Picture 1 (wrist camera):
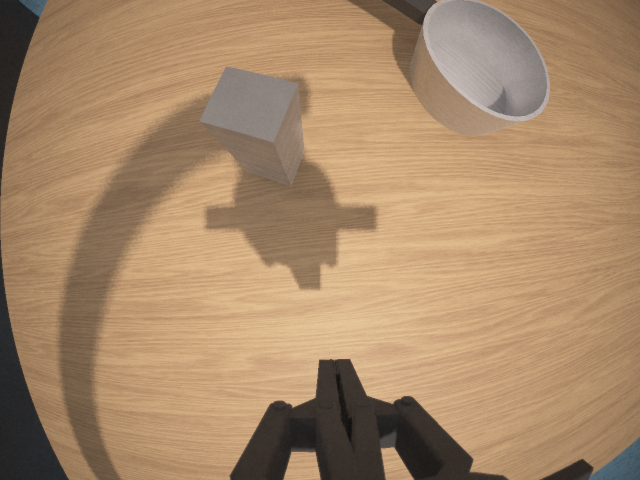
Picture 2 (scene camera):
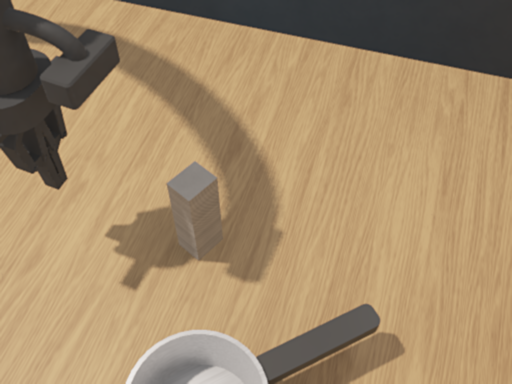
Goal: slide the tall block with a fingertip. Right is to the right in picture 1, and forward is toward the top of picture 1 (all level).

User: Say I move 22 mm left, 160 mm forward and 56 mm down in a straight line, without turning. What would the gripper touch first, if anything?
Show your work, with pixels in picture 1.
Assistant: Path of the gripper's tip: (334, 373) to (295, 97)
Height above the table: 83 mm to 27 mm
After 98 mm, a finger hits the tall block at (275, 145).
Answer: The tall block
